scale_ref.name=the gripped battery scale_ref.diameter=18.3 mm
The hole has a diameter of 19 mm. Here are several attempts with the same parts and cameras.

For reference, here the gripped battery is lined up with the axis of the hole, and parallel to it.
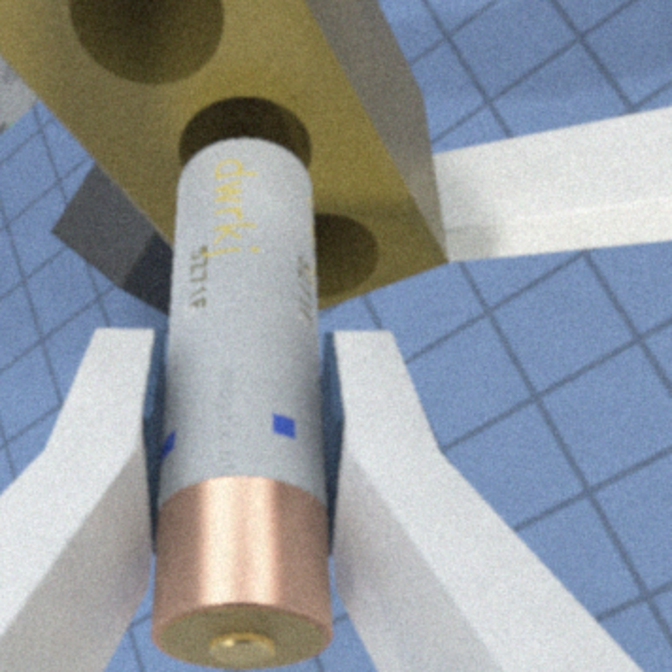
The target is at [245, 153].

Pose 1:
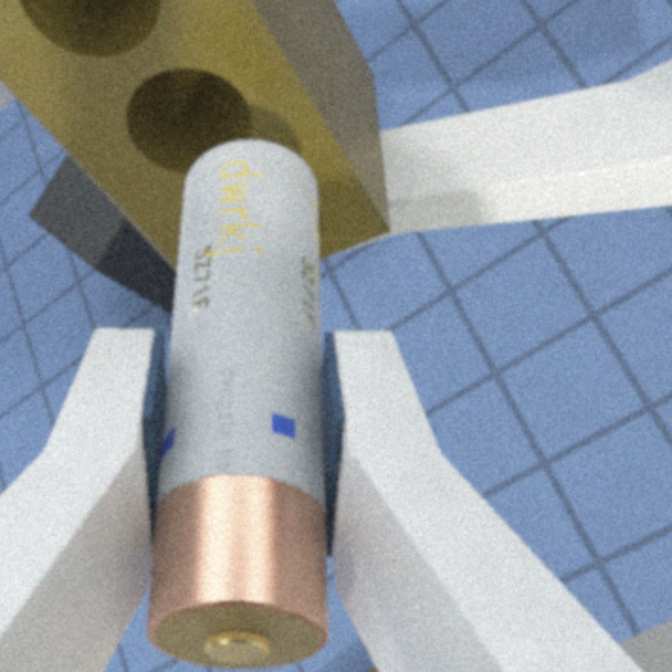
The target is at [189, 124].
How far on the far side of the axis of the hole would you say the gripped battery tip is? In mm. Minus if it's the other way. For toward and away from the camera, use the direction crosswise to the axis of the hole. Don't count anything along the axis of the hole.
-2.9

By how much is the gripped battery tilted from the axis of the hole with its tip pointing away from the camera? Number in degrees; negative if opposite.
0
